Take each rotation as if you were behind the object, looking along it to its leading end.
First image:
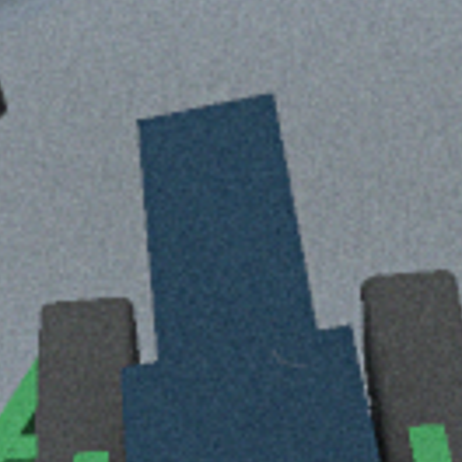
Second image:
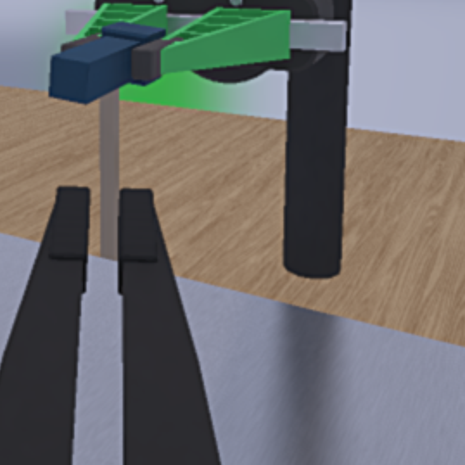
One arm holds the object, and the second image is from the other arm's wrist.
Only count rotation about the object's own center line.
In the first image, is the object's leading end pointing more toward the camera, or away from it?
away

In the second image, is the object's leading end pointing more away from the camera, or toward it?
toward

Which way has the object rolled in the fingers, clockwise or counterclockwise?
counterclockwise
